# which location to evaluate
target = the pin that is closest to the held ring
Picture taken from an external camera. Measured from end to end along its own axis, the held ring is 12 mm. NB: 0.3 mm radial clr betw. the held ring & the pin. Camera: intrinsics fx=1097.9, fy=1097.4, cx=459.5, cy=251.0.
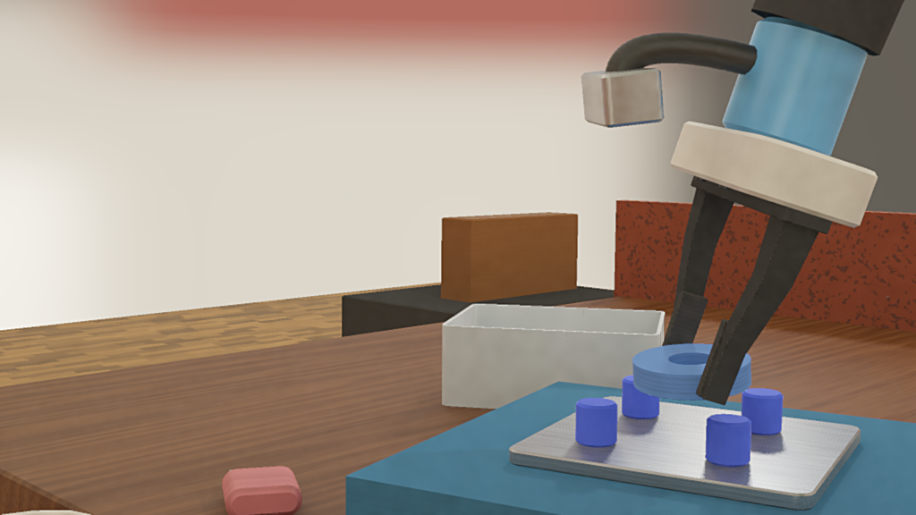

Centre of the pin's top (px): (728, 418)
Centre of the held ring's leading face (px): (691, 382)
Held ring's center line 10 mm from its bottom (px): (691, 362)
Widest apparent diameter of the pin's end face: 39 px
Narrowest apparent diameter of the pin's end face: 9 px
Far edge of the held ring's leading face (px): (693, 366)
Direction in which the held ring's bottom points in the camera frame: [0.07, 0.98, 0.17]
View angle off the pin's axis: 76.7°
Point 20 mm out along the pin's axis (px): (730, 377)
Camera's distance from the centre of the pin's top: 54.6 cm
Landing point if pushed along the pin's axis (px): (690, 417)
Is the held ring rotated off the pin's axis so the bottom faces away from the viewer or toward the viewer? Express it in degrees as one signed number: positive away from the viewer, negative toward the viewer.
5.3
